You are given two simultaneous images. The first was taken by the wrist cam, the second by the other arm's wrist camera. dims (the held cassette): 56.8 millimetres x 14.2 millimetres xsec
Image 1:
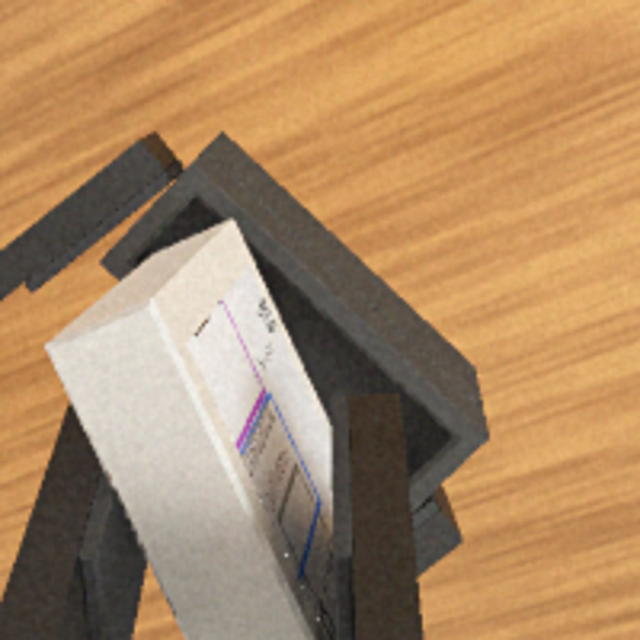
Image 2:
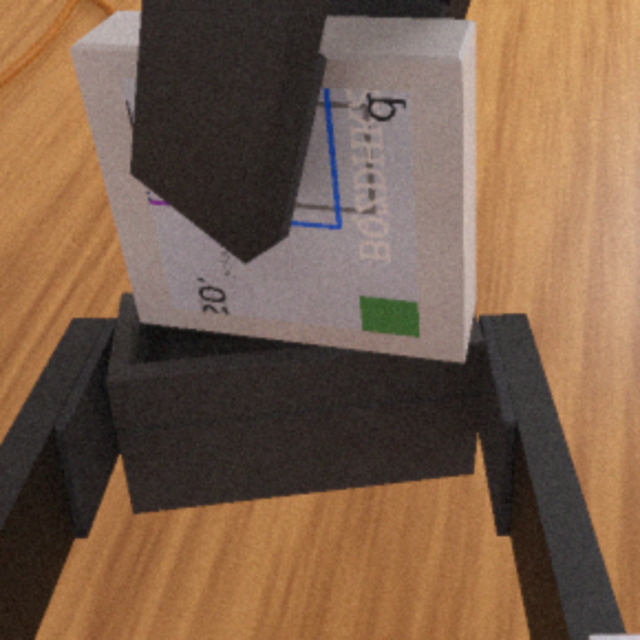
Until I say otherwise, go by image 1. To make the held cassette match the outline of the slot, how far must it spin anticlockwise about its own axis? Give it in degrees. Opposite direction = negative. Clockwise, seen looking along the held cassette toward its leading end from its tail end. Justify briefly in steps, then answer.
Across its leading end, its midline runs from (196, 239) to (343, 552)
Matched to the slot, that would run from (144, 275) to (396, 518)
So it's rolled about 22° clockwise
So: 22

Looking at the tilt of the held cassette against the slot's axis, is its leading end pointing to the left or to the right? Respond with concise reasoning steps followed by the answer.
Leading end at (270, 397)
50 mm back along its center line: (208, 533)
If it were straight, that would be at (228, 552)
The difference has a component of 24.7 px to the left
At about 8.52 px/mm, that's 24.7 / 8.52 = 2.9 mm
Its tail end leans asin(2.9 / 50) = 3° that way, so its leading end points to the right
So: right

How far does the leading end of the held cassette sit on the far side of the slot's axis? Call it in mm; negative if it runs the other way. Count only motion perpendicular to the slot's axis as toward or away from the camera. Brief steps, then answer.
Image 1: leading end at (270, 397), slot at (293, 350)
Image 2: leading end at (307, 316), slot at (296, 315)
Let g be the gap along the axis, d the offset away from image 1's camera, and s the offset to the right in image 1
s ≈ -1.8 mm
In image 1 it looks 7.9 mm out along the axis: 0.33 g + 0.94 d + 0.01 s = 7.9
In image 2 it looks -0.2 mm out along the axis: 0.75 g - 0.56 d + 0.34 s = -0.2
Solving: g = 5.4 mm, d = 6.5 mm
So: 6.5

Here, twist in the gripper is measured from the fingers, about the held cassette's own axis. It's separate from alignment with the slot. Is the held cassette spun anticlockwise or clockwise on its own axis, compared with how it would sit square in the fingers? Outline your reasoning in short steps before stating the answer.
Across its leading end, its midline runs from (196, 239) to (343, 552)
Square in the fingers, that would run from (265, 224) to (275, 564)
So it's rolled about 24° anticlockwise
So: anticlockwise

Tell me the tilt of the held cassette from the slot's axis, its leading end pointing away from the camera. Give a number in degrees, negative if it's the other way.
2

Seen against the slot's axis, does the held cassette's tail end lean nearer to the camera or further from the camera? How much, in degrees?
nearer, 2°

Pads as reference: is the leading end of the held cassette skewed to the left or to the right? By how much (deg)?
right, 5°

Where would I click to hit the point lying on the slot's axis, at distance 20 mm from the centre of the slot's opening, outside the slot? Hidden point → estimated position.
(282, 396)

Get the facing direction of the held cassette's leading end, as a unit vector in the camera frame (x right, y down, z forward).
[0.13, -0.10, 0.99]

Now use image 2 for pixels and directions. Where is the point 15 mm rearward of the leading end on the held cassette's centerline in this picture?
(298, 247)

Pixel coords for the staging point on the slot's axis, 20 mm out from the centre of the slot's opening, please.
(292, 226)

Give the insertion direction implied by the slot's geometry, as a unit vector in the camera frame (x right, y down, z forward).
[0.00, 0.87, 0.48]

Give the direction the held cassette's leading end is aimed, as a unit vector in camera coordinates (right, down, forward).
[0.07, 0.87, 0.49]

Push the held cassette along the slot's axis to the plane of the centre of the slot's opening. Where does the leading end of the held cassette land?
(308, 339)

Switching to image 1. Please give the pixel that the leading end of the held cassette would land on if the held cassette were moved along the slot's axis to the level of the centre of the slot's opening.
(273, 385)

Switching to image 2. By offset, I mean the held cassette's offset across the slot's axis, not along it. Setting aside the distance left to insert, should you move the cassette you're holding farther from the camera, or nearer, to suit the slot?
Farther

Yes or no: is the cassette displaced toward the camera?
Yes
